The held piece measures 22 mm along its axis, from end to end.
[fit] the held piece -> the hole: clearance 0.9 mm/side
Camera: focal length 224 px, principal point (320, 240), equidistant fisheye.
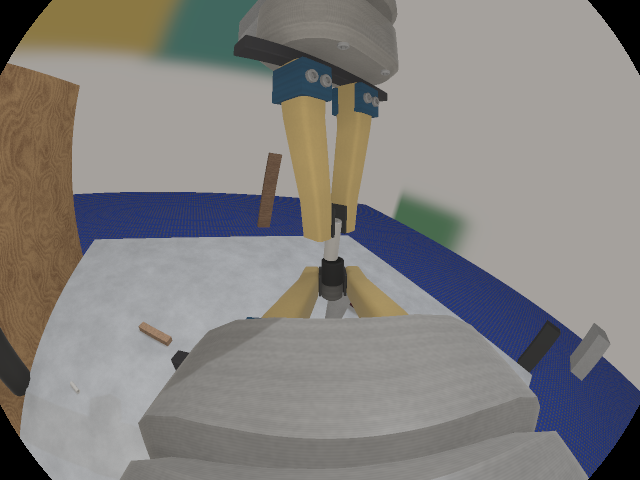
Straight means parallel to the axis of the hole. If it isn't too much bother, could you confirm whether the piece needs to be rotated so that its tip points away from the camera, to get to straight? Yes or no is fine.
No
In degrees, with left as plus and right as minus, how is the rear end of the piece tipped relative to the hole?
-4.7°
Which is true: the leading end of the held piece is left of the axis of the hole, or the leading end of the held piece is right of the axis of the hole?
Left
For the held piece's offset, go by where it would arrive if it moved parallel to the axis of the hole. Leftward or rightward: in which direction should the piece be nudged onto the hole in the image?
Rightward
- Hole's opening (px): (332, 259)
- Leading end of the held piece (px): (330, 257)
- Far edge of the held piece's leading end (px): (330, 253)
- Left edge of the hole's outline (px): (323, 259)
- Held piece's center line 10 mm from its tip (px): (332, 241)
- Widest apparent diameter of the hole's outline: 17 px
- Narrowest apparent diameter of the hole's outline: 7 px
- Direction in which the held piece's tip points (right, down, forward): [-0.06, 0.89, 0.45]
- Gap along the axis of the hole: 1.0 mm
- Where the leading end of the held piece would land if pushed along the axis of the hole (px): (330, 259)
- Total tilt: 8.7°
